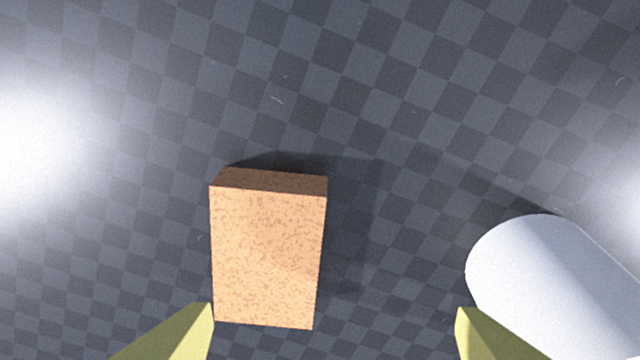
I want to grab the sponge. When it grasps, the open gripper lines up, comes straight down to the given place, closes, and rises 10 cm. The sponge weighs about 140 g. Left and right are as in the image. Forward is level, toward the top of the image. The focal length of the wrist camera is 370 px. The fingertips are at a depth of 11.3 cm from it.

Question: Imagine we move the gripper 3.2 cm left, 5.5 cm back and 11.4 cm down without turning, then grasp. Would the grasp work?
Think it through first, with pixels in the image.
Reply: Open fingertips: (226, 245) and (340, 246)
Their height above the table: 0.9 cm
Way in: a finger hits the sponge at (217, 257).
Answer: No.
